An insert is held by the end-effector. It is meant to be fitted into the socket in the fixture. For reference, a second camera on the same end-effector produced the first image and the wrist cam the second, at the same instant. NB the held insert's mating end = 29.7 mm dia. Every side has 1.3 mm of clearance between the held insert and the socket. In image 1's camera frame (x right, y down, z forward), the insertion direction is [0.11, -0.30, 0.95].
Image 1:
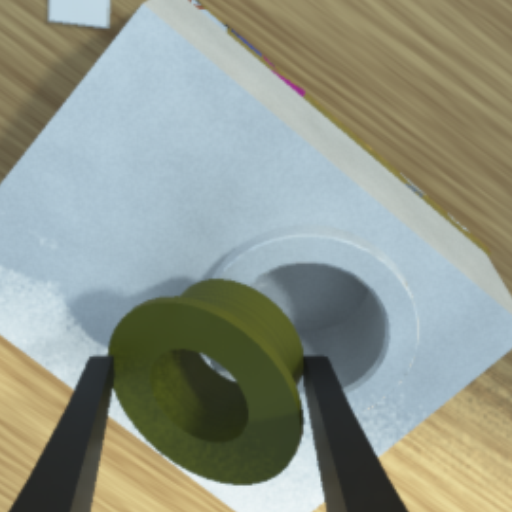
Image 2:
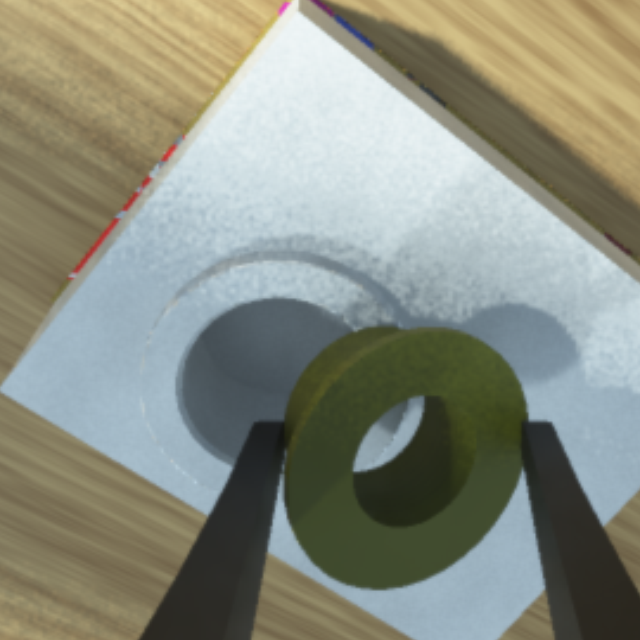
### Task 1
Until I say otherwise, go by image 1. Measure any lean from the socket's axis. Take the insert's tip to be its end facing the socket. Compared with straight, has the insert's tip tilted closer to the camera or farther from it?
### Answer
Closer to the camera.
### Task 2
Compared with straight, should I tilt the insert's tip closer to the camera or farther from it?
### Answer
Farther from the camera.
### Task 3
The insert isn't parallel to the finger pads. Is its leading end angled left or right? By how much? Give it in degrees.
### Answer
26.6° right
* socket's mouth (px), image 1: (308, 333)
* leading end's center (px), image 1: (235, 342)
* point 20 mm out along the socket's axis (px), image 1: (311, 394)
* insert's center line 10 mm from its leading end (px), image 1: (214, 372)
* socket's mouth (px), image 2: (277, 387)
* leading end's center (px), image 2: (369, 412)
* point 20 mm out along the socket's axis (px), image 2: (273, 458)
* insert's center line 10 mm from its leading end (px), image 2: (395, 439)
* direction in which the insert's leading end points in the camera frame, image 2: [-0.45, -0.15, 0.88]
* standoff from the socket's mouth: 7.0 mm
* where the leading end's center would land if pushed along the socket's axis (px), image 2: (366, 389)
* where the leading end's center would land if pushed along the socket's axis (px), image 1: (237, 323)
